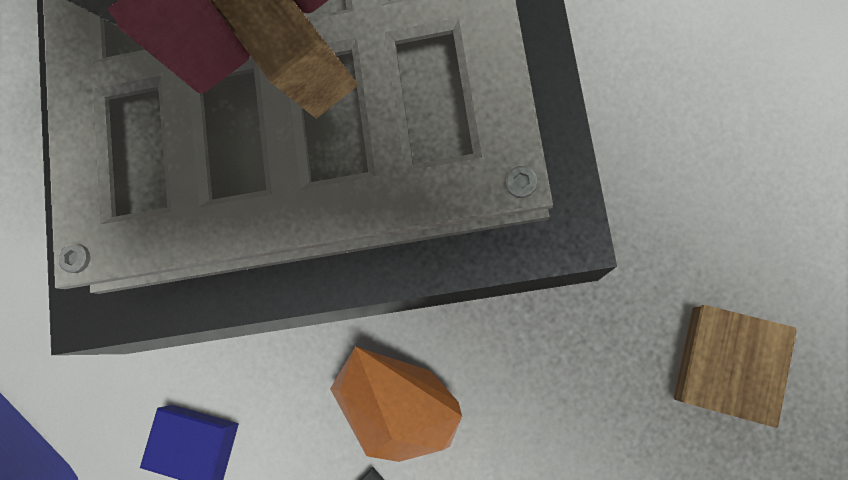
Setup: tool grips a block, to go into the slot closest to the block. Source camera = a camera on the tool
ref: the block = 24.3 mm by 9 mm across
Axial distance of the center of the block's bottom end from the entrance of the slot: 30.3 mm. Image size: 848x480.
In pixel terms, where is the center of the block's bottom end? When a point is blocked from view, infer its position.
(296, 47)
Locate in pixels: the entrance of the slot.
(329, 112)
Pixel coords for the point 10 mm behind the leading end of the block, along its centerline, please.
(275, 25)
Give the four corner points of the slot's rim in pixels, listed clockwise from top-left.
(292, 57), (350, 46), (366, 170), (307, 180)
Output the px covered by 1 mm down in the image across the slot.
4.5
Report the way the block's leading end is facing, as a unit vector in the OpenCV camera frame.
[0.11, 0.05, 0.99]
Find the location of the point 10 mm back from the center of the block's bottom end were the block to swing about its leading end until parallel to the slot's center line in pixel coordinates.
(275, 18)
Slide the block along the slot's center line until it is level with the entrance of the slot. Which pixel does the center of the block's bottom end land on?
(340, 109)
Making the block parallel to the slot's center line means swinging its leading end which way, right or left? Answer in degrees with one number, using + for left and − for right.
0
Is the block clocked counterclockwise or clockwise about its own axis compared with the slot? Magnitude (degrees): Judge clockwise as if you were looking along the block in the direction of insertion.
28 degrees counterclockwise
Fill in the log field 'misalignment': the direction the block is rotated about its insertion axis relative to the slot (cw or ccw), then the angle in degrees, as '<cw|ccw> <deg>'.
ccw 28
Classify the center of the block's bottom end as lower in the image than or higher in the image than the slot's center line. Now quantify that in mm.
0 mm
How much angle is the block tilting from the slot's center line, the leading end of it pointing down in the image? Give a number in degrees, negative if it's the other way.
-7
